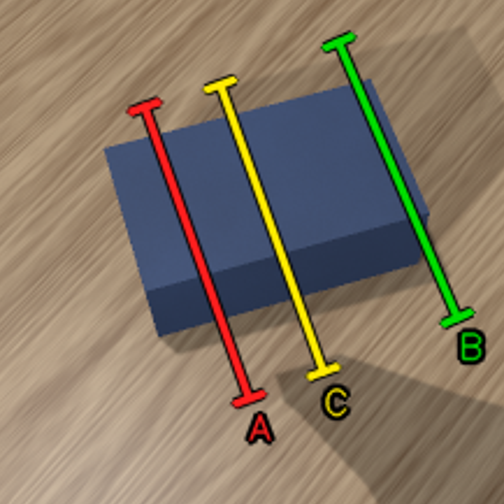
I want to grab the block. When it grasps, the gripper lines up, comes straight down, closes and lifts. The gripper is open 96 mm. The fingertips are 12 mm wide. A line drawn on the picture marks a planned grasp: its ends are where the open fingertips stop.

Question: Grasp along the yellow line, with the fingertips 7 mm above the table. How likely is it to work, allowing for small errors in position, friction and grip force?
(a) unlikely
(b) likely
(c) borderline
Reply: b
